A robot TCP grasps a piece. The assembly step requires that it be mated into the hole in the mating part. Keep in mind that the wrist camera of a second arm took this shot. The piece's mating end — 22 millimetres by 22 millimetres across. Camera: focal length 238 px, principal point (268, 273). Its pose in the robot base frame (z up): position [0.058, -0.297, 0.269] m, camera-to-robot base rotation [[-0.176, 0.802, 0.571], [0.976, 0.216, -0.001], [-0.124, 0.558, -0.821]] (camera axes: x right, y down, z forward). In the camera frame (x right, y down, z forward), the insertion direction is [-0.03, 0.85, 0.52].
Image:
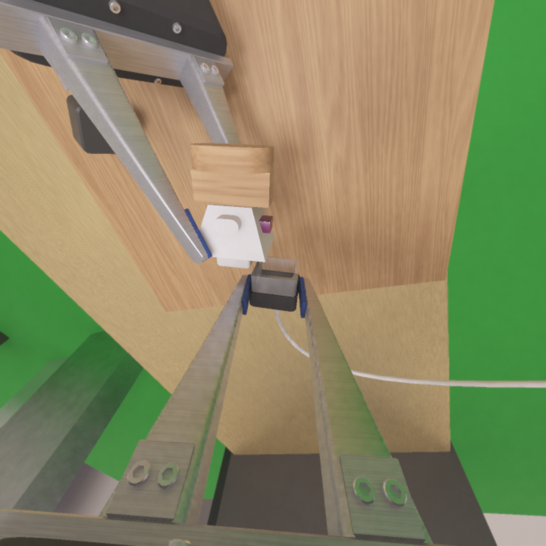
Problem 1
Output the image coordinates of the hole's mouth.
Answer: (276, 266)

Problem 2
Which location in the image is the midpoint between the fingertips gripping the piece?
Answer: (237, 246)

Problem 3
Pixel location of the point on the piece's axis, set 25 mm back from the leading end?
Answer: (236, 224)

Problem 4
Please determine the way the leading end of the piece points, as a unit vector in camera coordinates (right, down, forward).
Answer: [-0.03, 0.86, 0.51]

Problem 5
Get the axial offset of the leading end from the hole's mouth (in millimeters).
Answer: 1.7

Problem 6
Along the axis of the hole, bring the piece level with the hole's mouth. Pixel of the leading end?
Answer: (237, 261)

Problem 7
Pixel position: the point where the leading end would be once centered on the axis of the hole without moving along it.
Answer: (277, 264)

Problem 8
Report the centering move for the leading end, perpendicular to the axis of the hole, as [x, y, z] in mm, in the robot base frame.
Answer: [-4.3, 26.8, 2.1]

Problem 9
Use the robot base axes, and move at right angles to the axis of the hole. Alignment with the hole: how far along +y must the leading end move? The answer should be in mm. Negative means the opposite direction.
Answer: 26.8

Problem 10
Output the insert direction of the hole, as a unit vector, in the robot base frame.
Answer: [0.99, 0.15, 0.05]

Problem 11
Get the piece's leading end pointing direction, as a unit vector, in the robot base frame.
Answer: [0.99, 0.15, 0.06]

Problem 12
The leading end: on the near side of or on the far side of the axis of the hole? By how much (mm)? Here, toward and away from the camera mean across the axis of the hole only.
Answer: 6.5 mm to the far side

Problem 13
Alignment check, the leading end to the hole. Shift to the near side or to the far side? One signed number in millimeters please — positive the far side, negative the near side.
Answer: -6.5

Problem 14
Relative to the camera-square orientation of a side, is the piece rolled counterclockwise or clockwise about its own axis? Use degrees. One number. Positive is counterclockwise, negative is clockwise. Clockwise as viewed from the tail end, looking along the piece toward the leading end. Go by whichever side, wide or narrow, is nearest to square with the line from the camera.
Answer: -16.2

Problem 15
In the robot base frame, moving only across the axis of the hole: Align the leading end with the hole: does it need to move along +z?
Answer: yes

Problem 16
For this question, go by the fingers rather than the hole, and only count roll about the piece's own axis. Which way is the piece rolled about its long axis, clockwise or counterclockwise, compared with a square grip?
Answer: counterclockwise

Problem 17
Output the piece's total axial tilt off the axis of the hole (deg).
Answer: 0.8
